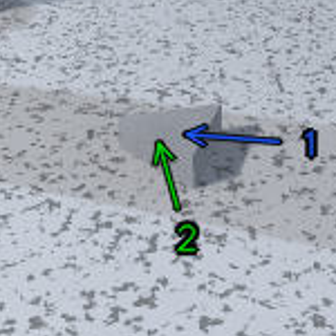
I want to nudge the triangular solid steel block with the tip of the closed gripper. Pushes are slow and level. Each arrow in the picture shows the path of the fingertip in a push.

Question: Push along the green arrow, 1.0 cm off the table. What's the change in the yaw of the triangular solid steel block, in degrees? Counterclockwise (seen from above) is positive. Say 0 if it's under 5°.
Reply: 0
